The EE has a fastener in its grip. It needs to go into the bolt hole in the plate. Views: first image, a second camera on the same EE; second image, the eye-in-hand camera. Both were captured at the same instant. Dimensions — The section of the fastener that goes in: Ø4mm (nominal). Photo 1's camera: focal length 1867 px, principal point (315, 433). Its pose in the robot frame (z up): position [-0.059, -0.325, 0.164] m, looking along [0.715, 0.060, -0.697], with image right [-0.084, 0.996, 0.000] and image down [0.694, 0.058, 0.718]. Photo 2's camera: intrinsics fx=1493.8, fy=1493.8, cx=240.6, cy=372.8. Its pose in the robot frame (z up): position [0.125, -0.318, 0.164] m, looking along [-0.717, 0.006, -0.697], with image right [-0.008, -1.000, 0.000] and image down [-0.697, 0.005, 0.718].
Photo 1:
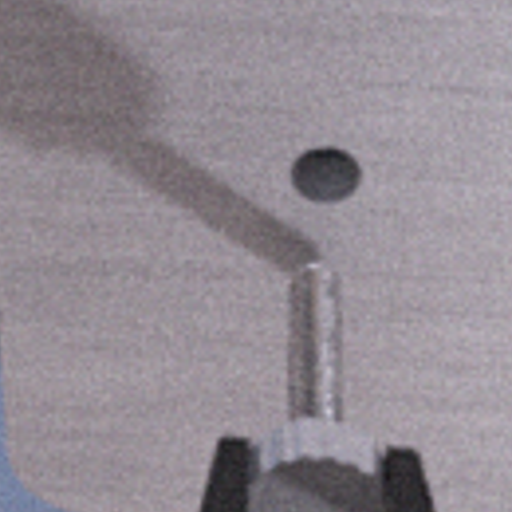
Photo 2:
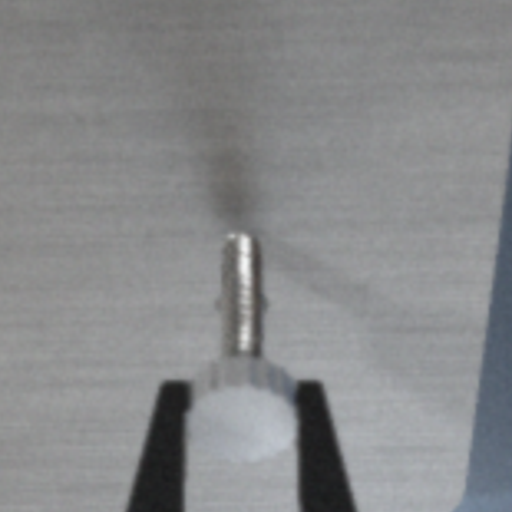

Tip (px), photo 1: (315, 283)
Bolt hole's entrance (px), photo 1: (325, 175)
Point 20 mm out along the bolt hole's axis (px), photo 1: (326, 367)
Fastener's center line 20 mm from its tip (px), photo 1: (315, 479)
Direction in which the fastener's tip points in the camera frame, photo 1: [0.00, -0.72, 0.70]
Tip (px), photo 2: (241, 248)
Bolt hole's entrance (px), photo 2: (242, 304)
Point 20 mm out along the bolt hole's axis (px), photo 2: (242, 459)
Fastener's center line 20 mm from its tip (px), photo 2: (241, 405)
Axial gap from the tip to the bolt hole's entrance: 2 mm
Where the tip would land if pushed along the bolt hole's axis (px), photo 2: (241, 236)
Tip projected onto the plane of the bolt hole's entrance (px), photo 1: (315, 268)

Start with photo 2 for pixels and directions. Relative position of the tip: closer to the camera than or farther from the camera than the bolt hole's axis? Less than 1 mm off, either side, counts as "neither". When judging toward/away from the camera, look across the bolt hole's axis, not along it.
Closer

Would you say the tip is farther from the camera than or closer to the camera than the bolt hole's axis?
Closer
